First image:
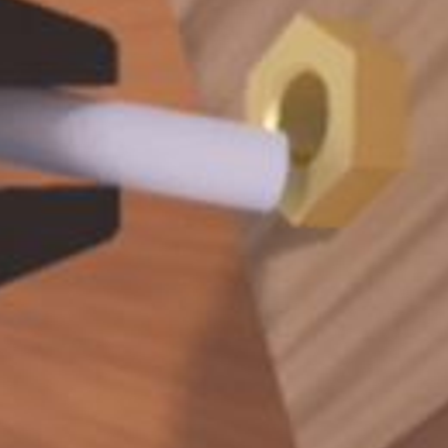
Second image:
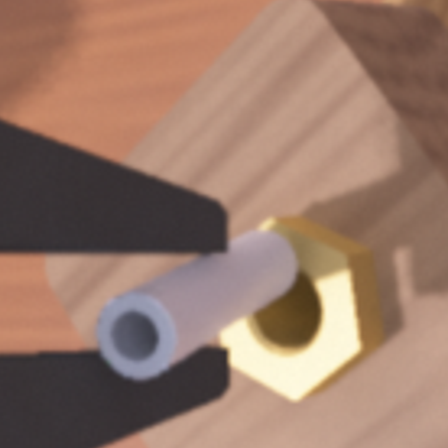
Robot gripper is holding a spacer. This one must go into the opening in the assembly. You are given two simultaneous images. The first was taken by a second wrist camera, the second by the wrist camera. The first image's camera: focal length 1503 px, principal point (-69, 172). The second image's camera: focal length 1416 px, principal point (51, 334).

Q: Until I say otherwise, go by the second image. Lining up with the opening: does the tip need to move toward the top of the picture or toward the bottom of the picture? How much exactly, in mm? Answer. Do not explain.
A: Down, 4.8 mm

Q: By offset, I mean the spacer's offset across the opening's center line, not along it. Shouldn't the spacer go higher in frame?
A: No

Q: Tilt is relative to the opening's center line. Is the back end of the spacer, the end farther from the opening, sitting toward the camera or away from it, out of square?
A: Toward the camera

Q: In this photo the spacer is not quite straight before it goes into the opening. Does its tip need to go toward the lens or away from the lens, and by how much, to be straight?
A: Toward the lens, 14°

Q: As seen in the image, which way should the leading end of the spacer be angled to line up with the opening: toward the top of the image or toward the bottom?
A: bottom
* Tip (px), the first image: (273, 171)
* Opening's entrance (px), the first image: (296, 118)
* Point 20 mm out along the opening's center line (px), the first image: (88, 97)
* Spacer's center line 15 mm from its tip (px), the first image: (103, 140)
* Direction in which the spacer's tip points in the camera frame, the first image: [0.98, 0.17, 0.10]
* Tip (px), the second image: (262, 264)
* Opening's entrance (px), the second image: (282, 309)
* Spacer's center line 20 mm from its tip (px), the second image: (188, 306)
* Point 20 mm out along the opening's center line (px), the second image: (161, 335)
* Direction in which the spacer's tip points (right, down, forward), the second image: [0.45, -0.22, 0.86]
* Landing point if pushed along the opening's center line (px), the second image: (275, 262)
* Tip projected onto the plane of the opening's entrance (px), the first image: (296, 173)
